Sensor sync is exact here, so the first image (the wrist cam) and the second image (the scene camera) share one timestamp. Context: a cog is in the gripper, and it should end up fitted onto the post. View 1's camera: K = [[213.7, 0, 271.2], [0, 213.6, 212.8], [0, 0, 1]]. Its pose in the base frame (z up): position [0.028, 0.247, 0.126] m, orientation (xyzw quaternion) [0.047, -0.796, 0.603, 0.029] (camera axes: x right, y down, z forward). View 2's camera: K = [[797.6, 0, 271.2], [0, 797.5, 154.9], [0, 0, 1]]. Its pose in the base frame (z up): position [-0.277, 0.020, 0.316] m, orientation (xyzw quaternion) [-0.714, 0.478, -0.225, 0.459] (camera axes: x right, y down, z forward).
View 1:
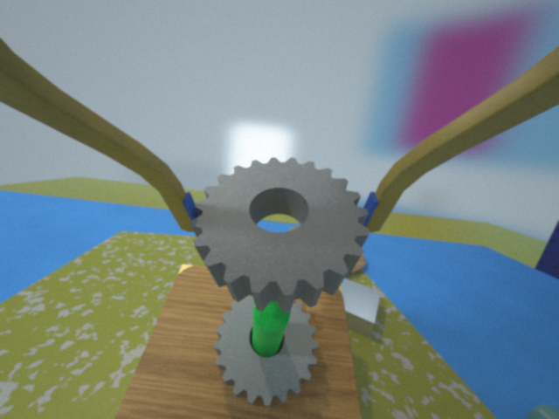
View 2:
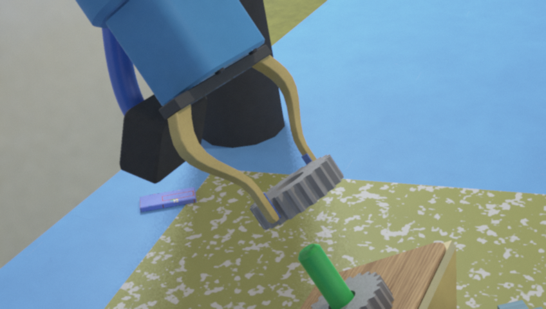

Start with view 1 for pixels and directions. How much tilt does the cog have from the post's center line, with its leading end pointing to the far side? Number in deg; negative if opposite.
4.7
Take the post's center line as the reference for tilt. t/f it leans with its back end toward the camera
true
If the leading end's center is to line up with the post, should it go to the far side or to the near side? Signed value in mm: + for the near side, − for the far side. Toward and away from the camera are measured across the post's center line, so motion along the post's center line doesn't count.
15.2
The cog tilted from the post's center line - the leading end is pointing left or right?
right
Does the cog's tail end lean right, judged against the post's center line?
no
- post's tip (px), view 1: (272, 309)
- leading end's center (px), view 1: (278, 233)
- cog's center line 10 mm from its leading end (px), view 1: (278, 214)
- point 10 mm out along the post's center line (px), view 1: (274, 298)
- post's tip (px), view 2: (306, 249)
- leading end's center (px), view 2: (303, 202)
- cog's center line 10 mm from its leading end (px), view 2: (292, 185)
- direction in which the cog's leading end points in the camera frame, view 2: [0.56, 0.83, 0.08]
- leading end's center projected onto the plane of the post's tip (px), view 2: (329, 240)
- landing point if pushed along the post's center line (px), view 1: (273, 271)
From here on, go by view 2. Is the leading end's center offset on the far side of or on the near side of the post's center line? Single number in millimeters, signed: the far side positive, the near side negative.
-9.3
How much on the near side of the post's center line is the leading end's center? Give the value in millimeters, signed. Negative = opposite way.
9.3
